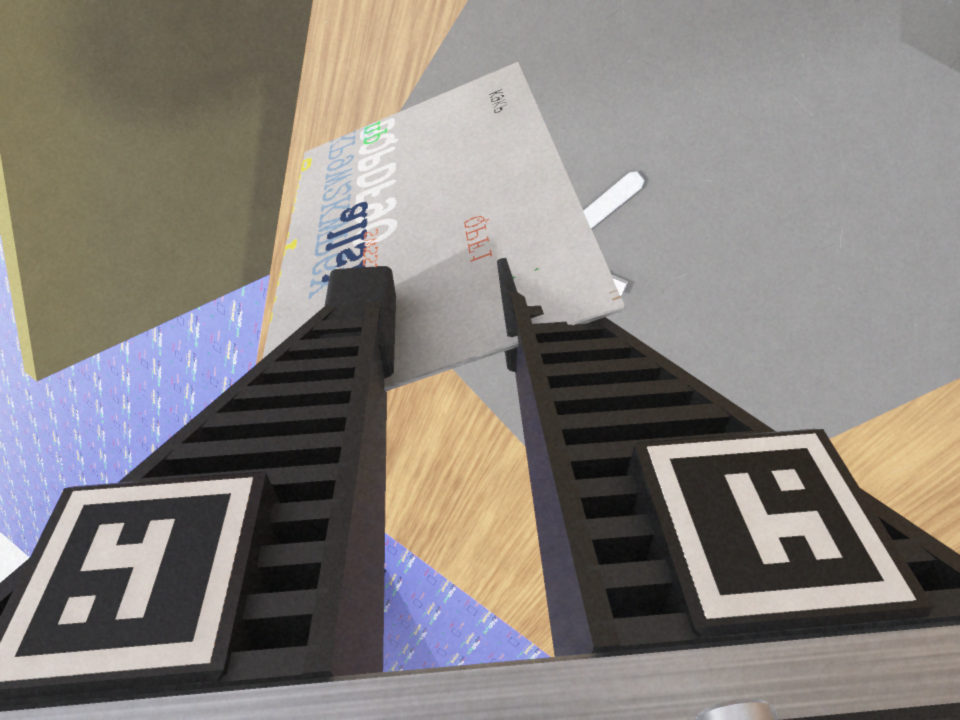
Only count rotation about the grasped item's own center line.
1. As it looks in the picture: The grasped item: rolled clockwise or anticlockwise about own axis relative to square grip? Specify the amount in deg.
anticlockwise, 19 degrees

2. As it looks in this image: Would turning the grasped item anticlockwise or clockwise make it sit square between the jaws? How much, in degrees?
clockwise, 19 degrees

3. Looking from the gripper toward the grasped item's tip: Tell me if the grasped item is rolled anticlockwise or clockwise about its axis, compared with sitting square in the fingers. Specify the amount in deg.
anticlockwise, 19 degrees
